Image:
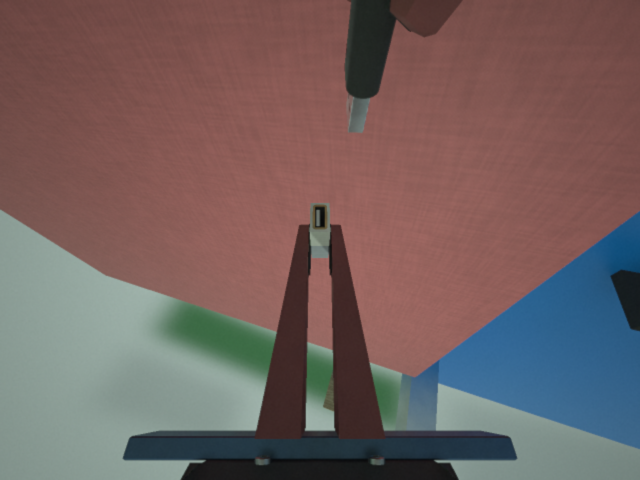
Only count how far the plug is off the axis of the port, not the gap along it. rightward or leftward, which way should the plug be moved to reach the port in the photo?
leftward
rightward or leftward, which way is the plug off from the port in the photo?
rightward
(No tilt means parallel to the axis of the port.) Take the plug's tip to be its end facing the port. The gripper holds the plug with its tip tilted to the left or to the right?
The tip is tilted to the left.
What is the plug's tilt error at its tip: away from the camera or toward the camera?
The tip is off by 6° away from the camera.
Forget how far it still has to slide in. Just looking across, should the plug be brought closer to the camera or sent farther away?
closer
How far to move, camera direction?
1 mm toward the camera.
